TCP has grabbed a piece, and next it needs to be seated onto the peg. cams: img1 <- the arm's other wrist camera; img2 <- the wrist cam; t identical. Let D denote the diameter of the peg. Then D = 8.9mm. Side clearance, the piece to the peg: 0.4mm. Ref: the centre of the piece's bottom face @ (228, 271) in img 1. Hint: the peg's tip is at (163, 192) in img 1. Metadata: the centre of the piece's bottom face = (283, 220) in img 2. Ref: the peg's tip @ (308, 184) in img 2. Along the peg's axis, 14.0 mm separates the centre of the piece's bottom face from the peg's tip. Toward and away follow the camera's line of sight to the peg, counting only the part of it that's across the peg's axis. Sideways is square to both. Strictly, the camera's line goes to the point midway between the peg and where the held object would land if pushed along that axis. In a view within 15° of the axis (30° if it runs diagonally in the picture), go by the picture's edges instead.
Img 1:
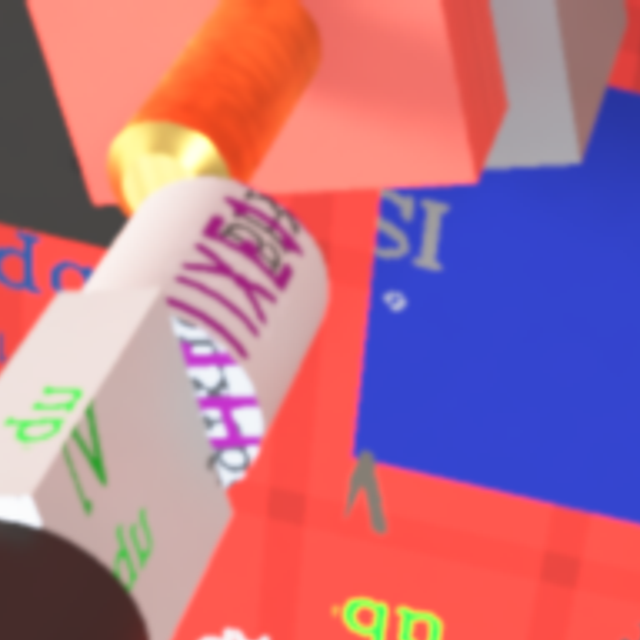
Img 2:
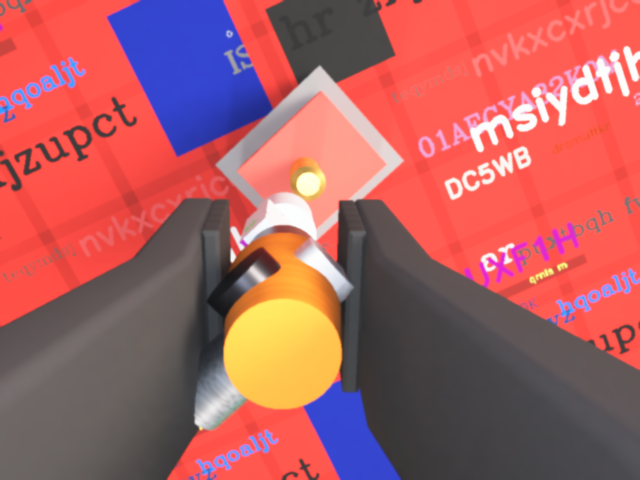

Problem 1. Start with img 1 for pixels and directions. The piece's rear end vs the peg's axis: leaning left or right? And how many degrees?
0°
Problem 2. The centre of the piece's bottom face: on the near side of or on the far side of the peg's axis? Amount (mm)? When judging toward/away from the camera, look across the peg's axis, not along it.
Near side, 6 mm
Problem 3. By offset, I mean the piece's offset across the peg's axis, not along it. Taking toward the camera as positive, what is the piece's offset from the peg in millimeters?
6 mm
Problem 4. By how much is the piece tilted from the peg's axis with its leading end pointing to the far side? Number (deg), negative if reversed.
0
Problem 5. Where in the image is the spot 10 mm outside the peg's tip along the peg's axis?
(118, 258)
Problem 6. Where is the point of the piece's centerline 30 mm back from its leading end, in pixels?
(73, 536)
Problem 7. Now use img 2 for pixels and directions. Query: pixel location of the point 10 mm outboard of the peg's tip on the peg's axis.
(309, 189)
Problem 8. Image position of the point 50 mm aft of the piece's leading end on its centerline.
(283, 283)
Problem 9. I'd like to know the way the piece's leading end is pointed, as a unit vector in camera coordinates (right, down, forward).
[-0.06, -0.21, 0.98]
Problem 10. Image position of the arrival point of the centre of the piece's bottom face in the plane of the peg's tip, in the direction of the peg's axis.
(283, 210)
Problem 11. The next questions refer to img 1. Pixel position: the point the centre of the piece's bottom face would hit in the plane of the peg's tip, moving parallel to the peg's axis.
(284, 177)
